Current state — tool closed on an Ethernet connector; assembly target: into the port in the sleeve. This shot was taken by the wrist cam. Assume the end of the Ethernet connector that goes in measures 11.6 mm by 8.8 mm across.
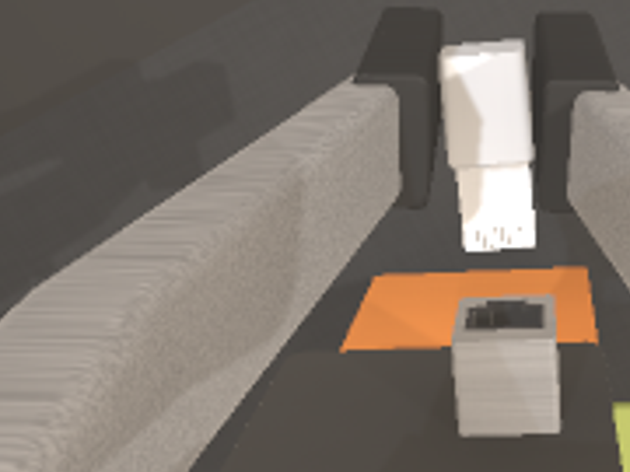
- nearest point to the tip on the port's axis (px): (499,224)
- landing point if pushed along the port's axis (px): (506,339)
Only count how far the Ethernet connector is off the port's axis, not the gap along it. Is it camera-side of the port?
Yes.
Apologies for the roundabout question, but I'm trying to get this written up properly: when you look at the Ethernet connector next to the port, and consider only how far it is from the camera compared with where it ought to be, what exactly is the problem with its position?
It's too close to the camera
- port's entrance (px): (505,317)
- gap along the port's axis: 17.8 mm
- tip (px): (500,241)
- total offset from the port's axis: 8.5 mm
